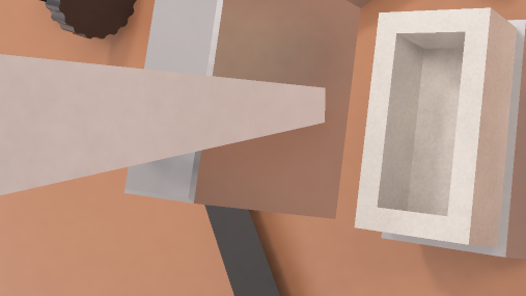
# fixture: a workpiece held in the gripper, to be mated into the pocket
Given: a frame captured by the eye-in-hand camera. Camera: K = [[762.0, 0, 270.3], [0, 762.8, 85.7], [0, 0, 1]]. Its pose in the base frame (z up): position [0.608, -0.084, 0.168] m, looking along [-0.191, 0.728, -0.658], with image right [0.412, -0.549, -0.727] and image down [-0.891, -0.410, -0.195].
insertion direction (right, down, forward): [0.59, 0.19, 0.79]
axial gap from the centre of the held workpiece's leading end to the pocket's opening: 44 mm
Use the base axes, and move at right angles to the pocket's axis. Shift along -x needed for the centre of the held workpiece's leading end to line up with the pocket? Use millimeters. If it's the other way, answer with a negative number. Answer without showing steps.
-4
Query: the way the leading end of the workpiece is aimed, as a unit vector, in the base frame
[-0.08, 0.17, -0.98]
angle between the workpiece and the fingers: 11°
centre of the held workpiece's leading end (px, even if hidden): (317, 110)
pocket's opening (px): (420, 120)
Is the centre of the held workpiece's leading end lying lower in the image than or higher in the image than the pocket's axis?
lower
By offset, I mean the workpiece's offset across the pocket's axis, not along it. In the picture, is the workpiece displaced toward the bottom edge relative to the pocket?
Yes
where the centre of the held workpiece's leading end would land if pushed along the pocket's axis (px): (420, 143)
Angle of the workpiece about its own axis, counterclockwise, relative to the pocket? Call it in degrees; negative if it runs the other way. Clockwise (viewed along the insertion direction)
0
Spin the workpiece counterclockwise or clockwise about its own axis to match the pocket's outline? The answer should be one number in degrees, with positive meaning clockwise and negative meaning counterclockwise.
0
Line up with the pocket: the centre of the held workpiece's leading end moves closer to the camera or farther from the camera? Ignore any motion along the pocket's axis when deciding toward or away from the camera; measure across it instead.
farther
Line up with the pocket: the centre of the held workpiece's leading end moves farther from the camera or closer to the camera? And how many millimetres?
2 mm farther
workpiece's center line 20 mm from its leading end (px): (252, 90)
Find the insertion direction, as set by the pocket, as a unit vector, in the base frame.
[-0.08, 0.17, -0.98]
